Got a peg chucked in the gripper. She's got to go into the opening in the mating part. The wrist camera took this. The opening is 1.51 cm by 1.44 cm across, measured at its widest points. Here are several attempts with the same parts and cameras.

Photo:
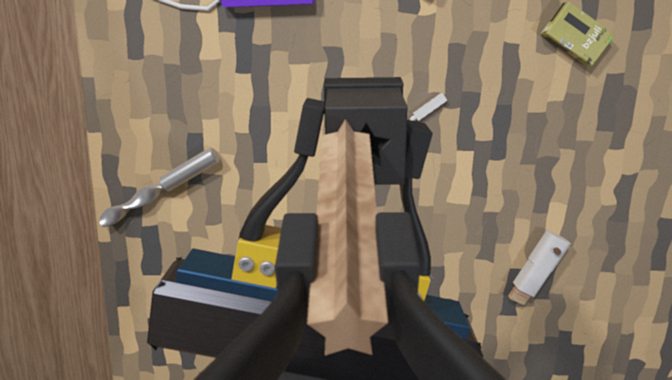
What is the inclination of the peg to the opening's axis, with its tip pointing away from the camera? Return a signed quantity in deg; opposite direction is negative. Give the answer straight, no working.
-8
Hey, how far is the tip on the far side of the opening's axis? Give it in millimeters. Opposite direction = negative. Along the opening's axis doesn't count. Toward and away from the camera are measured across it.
-2.7
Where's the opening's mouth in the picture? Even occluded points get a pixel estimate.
(366, 147)
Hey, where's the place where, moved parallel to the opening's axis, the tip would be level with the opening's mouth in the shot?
(345, 140)

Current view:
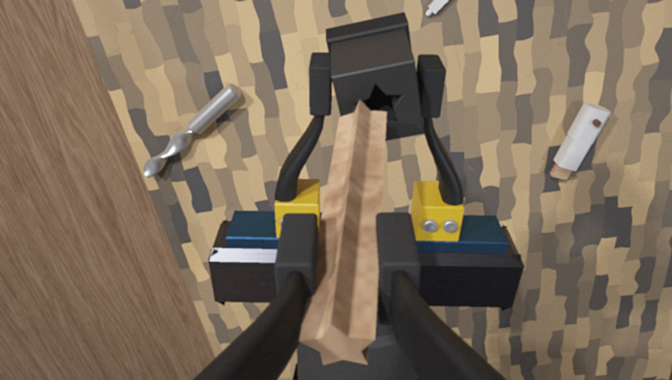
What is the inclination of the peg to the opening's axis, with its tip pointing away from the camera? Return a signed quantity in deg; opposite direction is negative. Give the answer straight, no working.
-2
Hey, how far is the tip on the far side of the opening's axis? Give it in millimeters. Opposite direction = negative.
0.1
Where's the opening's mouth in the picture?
(379, 107)
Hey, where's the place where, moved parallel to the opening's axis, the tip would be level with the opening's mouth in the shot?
(362, 109)

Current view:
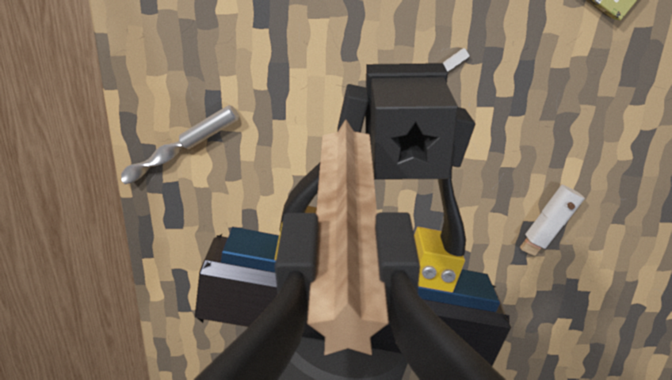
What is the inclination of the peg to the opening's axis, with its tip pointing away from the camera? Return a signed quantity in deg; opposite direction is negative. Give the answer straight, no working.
0
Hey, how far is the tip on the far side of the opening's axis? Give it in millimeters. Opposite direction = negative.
-6.3
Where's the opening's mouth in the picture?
(414, 145)
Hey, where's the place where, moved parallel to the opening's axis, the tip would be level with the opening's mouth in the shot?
(345, 137)

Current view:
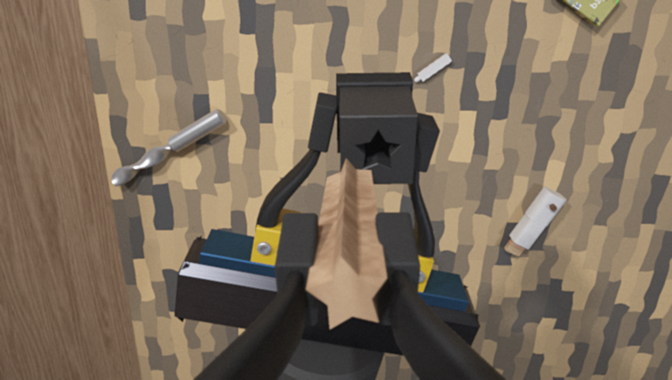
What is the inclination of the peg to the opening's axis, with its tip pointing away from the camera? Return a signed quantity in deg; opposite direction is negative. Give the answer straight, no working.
16
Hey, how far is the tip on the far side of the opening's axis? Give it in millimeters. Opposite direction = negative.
4.2
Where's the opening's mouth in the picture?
(377, 151)
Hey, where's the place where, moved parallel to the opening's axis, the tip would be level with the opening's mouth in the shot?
(349, 165)

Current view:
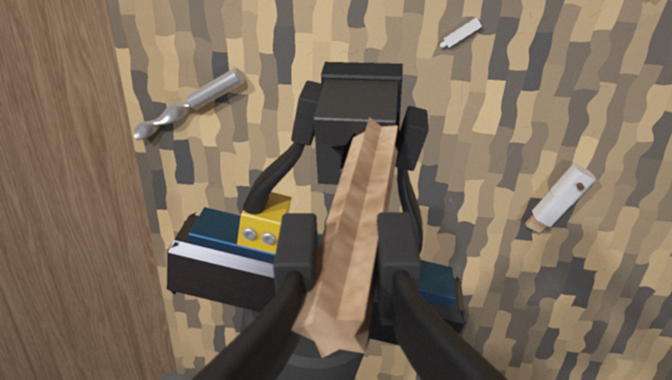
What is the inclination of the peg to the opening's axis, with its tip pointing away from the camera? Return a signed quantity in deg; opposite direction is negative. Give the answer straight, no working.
5
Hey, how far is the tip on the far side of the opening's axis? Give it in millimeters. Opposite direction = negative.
-7.8
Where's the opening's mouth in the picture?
(354, 154)
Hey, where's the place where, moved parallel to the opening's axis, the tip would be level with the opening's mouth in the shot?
(377, 136)

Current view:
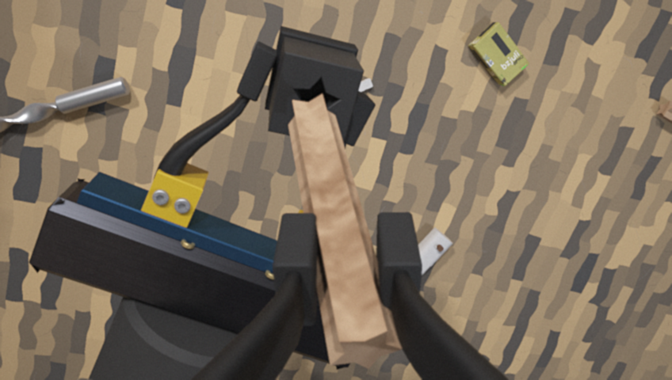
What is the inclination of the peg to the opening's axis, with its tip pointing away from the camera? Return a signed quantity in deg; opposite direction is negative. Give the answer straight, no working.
-18
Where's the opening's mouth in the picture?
(315, 101)
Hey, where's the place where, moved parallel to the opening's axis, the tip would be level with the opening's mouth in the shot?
(308, 103)

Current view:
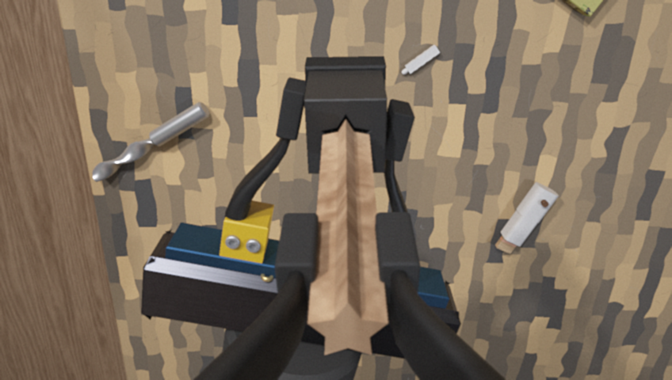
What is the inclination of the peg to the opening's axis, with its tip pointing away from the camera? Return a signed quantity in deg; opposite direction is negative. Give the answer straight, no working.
0
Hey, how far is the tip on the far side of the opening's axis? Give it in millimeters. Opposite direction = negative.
0.0
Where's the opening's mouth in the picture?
(346, 138)
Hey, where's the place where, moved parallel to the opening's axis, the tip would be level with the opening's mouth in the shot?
(346, 138)

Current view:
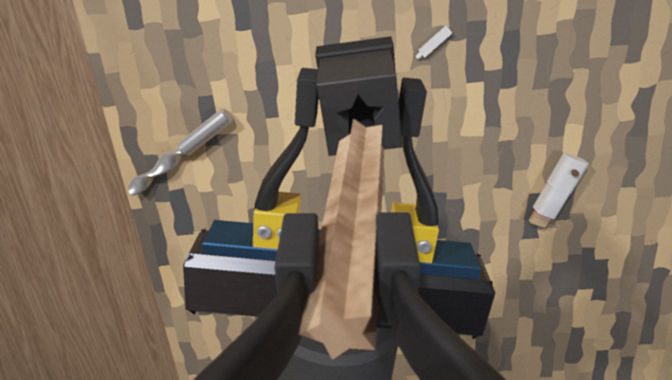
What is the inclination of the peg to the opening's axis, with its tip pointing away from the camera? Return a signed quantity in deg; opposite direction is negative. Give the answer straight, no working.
-1
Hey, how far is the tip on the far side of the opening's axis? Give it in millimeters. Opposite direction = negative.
2.5
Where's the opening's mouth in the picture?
(360, 117)
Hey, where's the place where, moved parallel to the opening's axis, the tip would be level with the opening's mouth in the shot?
(362, 124)
